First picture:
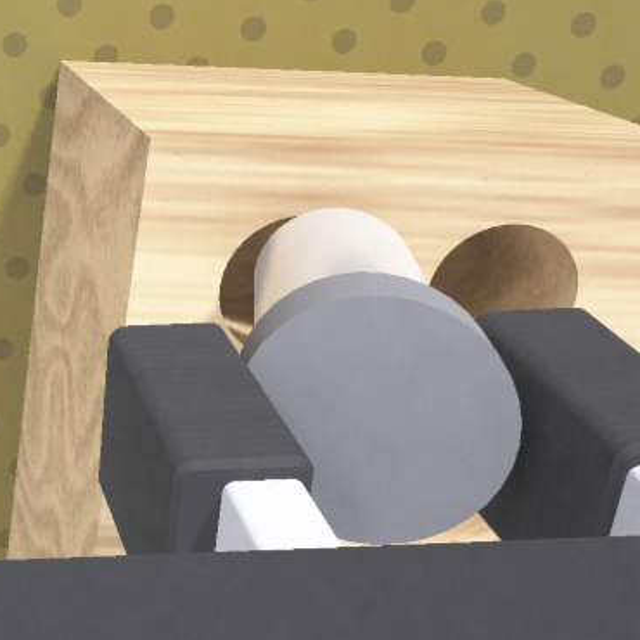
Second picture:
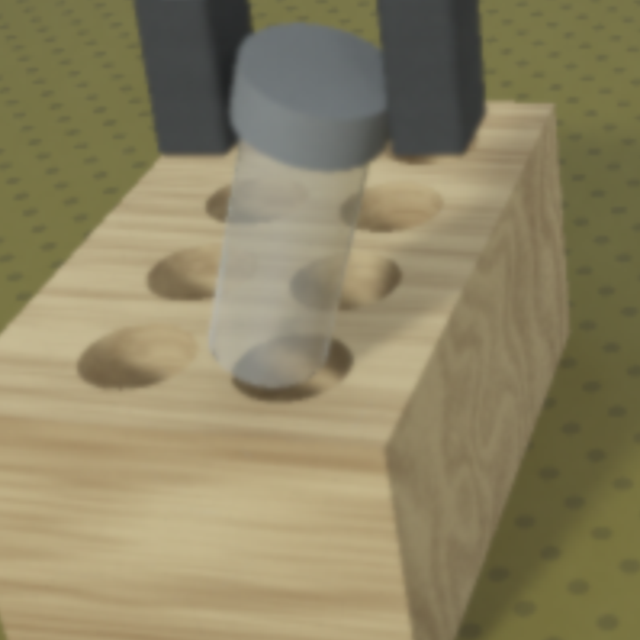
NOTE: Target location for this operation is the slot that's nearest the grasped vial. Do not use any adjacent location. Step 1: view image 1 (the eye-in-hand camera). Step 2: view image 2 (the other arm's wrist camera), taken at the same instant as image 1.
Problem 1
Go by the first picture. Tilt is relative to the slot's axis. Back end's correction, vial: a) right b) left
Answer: a
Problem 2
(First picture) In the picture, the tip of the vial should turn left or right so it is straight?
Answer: left
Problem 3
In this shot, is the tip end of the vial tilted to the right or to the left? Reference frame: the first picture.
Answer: It's tilted to the right.
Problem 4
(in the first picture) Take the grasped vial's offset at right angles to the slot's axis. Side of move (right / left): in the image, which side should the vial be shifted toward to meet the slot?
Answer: Left
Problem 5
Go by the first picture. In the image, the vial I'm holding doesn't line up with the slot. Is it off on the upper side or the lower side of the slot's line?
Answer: upper
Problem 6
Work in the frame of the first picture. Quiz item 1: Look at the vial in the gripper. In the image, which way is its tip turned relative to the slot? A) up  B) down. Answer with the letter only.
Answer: B
